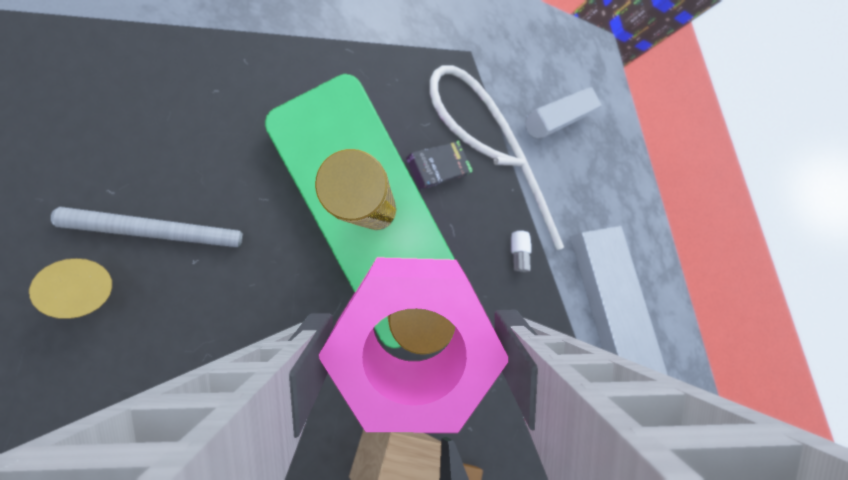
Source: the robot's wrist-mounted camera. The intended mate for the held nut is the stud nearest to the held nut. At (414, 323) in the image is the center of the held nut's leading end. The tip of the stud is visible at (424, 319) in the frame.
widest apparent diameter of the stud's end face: 67 px
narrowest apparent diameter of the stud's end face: 66 px
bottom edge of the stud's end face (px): (424, 353)
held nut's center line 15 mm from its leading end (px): (414, 347)
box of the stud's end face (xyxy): [390, 286, 457, 352]
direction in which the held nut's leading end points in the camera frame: [-0.03, -0.17, 0.99]
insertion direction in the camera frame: [-0.05, -0.01, 1.00]

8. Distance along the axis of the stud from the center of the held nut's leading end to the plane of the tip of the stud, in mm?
Can't tell exactly when looking along the axis: roughly 3 to 15 mm. A side view would settle it.
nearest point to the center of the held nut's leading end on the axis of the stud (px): (425, 328)
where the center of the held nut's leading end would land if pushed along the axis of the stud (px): (413, 314)

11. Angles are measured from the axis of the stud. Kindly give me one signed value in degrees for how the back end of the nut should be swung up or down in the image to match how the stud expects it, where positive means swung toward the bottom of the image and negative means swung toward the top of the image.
-9.1°

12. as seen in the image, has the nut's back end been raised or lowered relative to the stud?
it's been lowered.

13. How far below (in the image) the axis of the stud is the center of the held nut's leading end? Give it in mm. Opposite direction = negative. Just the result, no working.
-1.6

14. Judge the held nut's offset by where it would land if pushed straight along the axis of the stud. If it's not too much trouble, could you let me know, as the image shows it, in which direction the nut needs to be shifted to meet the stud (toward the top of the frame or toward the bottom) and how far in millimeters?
Toward the bottom of the frame, 1.6 mm
